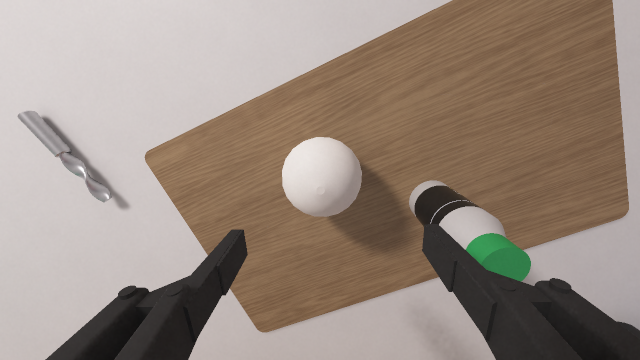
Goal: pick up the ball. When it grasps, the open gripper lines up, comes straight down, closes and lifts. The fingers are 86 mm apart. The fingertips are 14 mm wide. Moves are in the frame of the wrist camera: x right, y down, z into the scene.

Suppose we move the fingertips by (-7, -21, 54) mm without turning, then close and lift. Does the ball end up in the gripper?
No.

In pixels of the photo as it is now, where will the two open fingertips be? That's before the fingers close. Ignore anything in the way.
(259, 193) and (379, 189)
